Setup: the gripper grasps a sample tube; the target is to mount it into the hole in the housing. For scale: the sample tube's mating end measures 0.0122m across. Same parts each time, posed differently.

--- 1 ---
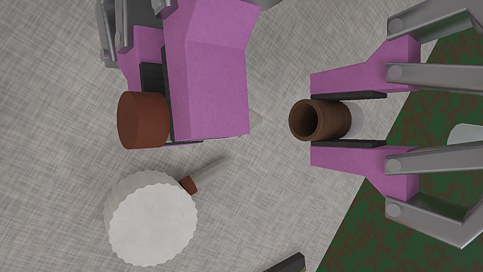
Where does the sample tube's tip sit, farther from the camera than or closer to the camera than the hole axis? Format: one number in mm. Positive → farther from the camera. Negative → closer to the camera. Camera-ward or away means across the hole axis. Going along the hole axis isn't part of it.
0.1
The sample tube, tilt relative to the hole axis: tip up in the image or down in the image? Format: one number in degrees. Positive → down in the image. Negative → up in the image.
0
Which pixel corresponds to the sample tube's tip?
(259, 119)
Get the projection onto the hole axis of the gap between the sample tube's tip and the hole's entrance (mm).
24.5 mm

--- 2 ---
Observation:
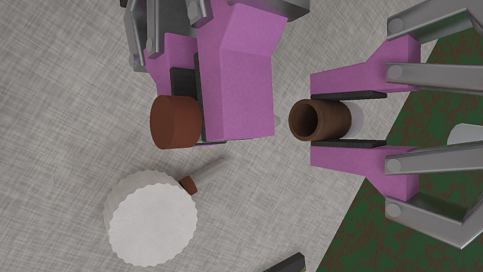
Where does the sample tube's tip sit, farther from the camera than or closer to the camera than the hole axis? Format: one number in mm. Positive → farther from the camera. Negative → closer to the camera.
0.0
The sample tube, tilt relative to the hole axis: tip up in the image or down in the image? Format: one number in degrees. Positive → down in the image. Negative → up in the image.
0
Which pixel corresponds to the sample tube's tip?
(277, 121)
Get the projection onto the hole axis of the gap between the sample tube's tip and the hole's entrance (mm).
15.3 mm

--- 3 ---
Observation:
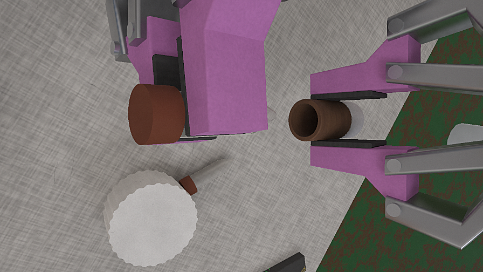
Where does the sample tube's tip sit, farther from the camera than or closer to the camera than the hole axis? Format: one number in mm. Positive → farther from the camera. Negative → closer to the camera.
-5.6
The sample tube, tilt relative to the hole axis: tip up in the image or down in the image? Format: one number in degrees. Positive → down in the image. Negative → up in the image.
0
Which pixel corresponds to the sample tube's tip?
(273, 115)
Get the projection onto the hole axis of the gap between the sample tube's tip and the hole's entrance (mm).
23.5 mm

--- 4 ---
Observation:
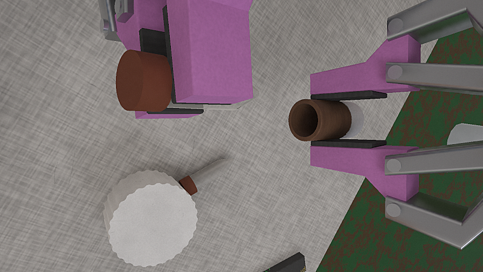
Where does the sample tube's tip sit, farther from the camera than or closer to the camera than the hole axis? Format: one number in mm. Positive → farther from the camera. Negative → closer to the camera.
1.8
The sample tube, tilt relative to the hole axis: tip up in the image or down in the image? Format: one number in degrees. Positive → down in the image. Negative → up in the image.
1
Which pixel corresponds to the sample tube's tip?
(255, 93)
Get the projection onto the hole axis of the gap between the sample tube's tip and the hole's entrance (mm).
24.9 mm

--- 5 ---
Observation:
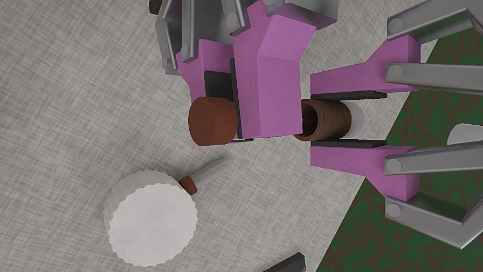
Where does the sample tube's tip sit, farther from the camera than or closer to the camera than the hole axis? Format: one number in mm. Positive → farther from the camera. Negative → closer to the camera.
0.0
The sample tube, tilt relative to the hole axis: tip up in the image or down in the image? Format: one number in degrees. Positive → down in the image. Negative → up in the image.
0
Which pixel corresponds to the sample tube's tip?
(299, 120)
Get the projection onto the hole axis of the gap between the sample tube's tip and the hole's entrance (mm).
2.6 mm
